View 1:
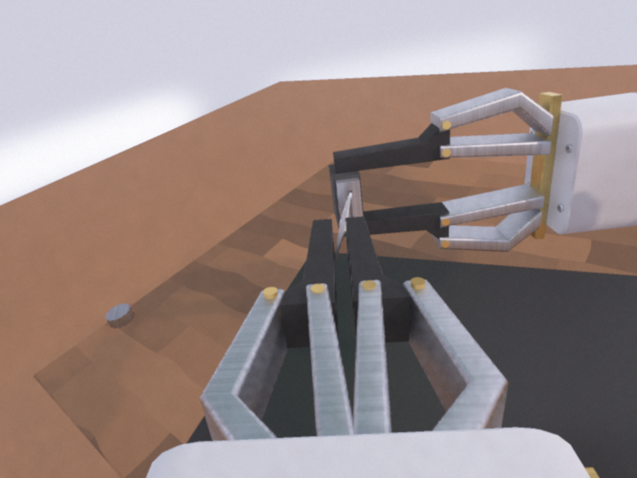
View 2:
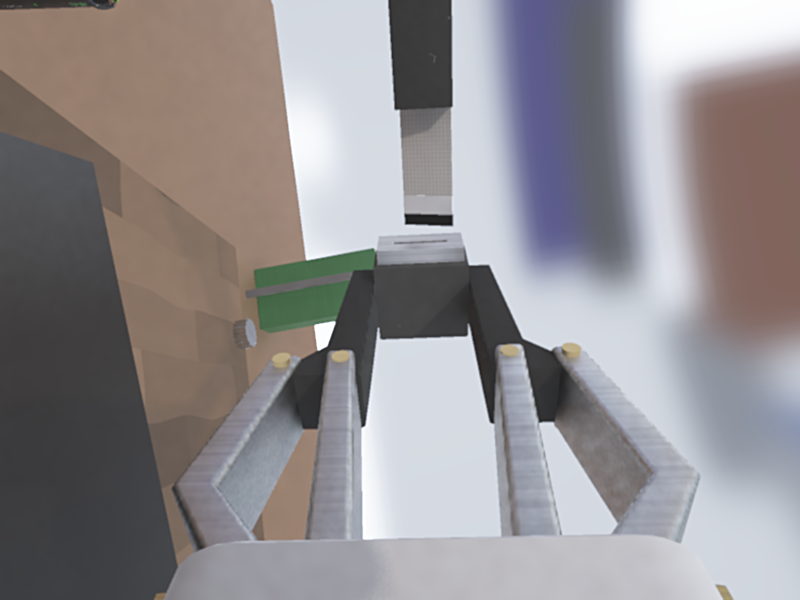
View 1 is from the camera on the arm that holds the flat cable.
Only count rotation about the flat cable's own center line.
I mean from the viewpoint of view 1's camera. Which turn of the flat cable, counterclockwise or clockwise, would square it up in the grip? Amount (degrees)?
Counterclockwise, 21 degrees

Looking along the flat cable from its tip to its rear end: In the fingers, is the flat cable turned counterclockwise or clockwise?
Counterclockwise
